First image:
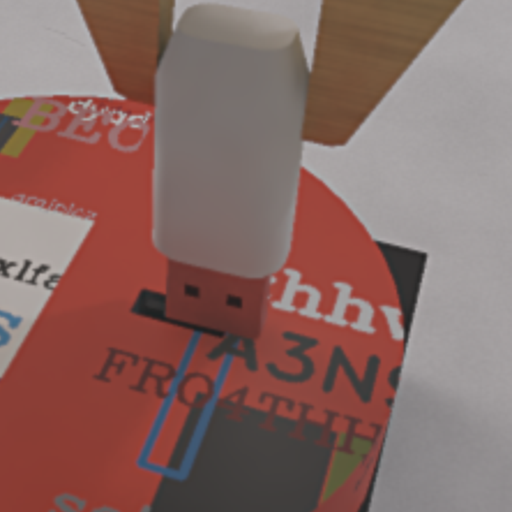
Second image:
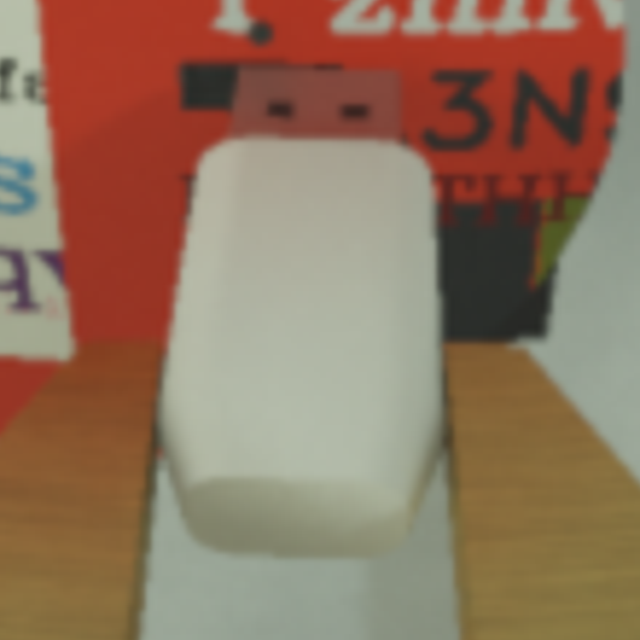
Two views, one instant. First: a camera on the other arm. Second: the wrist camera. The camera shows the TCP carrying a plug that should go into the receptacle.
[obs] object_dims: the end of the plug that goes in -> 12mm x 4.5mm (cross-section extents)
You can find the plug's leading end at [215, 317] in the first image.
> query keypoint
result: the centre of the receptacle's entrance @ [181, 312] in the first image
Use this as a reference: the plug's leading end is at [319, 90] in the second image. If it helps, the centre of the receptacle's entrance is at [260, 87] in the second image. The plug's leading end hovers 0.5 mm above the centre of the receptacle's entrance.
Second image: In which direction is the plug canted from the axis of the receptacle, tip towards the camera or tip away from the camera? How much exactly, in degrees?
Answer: 0°
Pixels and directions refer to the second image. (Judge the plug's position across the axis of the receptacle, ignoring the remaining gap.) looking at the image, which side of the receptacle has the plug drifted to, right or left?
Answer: right
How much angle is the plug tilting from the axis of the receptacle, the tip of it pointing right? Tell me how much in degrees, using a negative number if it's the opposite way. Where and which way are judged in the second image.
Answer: +2
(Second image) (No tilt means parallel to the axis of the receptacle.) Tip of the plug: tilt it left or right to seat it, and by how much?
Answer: Left by 2°
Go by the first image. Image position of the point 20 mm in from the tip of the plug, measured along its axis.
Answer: [225, 190]
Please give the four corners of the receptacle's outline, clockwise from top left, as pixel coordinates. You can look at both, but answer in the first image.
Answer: [141, 287], [233, 312], [223, 338], [128, 312]
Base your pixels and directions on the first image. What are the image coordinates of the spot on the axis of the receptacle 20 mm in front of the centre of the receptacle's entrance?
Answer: [192, 188]
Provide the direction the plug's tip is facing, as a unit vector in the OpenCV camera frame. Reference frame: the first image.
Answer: [0.00, 0.76, 0.65]
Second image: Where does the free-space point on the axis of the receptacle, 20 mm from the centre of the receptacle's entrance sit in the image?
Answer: [250, 265]
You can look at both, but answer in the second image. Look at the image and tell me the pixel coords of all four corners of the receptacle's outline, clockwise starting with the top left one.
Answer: [177, 60], [343, 62], [341, 113], [179, 110]
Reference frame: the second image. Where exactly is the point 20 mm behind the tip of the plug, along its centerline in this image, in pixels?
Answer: [310, 268]
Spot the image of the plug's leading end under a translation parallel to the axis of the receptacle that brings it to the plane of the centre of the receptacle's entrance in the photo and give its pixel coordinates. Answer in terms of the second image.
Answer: [319, 86]
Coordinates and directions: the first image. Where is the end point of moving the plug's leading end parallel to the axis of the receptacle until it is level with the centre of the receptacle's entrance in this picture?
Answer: [215, 320]
